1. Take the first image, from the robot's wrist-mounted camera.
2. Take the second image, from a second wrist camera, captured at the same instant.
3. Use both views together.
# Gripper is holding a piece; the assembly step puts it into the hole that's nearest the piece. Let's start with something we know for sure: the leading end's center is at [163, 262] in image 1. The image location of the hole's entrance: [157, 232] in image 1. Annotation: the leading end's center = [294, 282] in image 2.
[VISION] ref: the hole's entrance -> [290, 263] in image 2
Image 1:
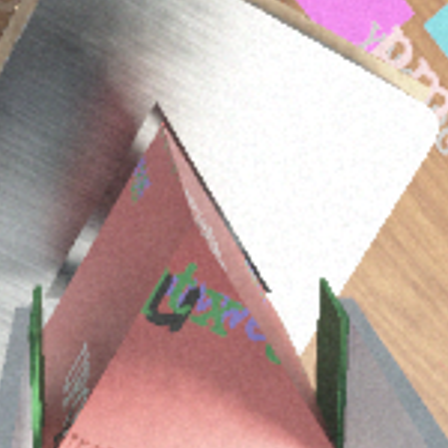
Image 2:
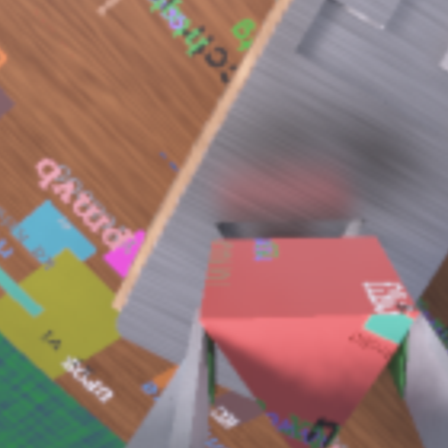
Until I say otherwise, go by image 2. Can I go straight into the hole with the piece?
Yes. It's lined up and straight, so guide it straight in.
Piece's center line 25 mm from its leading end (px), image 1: [175, 320]
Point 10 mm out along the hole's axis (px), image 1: [160, 250]
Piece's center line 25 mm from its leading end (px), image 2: [300, 319]
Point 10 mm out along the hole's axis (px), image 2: [293, 274]
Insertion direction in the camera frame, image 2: [-0.08, -0.25, 0.97]
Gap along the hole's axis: 16.2 mm
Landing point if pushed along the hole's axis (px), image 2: [290, 263]
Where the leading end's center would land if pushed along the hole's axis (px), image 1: [157, 232]
